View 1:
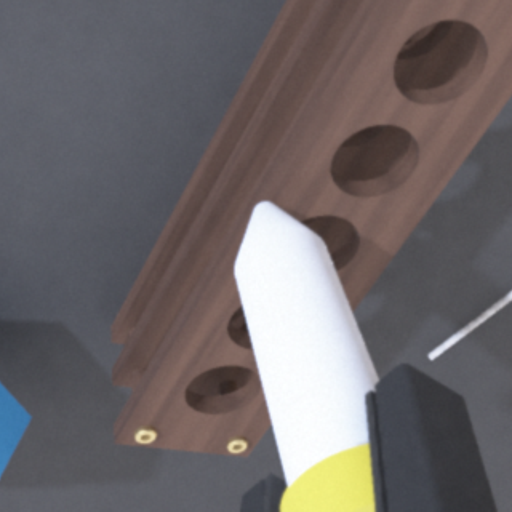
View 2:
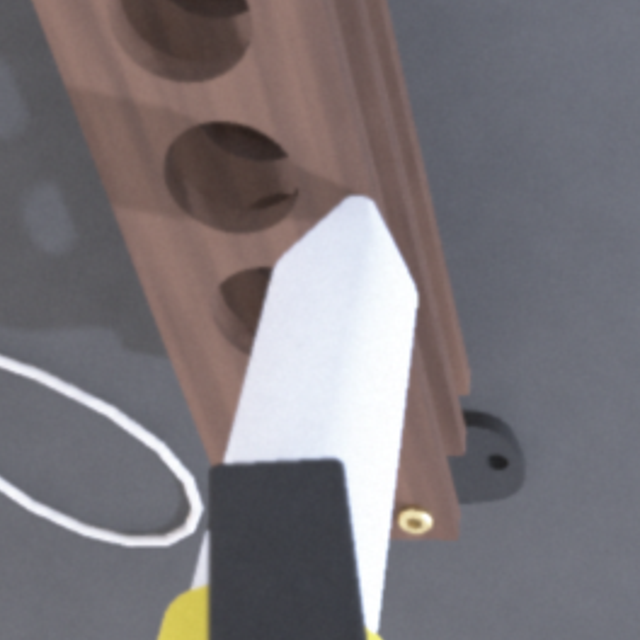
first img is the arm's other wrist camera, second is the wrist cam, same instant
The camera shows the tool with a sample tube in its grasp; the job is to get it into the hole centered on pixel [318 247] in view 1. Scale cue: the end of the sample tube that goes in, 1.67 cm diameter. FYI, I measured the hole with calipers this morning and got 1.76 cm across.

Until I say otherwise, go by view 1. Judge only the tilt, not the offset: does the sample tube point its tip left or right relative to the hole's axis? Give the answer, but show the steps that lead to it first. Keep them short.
Tip at (264, 210)
50 mm back along its center line: (336, 432)
If it were straight, that would be at (325, 443)
The difference has a component of 13.2 px right
At about 7.09 px/mm, that's 13.2 / 7.09 = 1.9 mm
Its rear end leans asin(1.9 / 50) = 2° that way, so its tip points left
Final answer: Left

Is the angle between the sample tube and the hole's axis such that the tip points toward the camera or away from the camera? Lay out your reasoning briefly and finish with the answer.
If it were straight, the sample tube would be seen about 43° from end-on
It's seen about 41° from end-on
Its rear end leans 43 - 41 = 2° toward the camera, so its tip points away from the camera
Final answer: Away

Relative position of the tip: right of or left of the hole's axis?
Left

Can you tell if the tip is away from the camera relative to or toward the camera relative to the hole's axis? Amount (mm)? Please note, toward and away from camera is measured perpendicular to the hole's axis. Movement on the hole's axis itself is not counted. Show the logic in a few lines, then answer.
View 1: tip at (264, 210), hole at (318, 247)
View 2: tip at (358, 208), hole at (230, 179)
Let g be the gap along the axis, d the offset away from view 1's camera, and s the offset to the right in view 1
s ≈ -8.0 mm
In view 1 it looks -9.9 mm out along the axis: 0.73 g + 0.69 d + 0.02 s = -9.9
In view 2 it looks 16.3 mm across the axis (right is positive): -0.94 d - 0.33 s = 16.3
Solving: g = 0.4 mm, d = -14.5 mm
Final answer: Toward, 14.5 mm

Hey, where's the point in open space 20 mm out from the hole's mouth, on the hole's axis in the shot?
(342, 324)

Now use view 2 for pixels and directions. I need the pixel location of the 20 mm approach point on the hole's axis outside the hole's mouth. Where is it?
(192, 283)

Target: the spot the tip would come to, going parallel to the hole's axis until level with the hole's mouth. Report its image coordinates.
(358, 207)

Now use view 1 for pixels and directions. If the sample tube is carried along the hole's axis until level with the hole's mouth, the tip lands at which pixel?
(264, 209)

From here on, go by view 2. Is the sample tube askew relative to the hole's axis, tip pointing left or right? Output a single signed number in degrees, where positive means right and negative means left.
-1
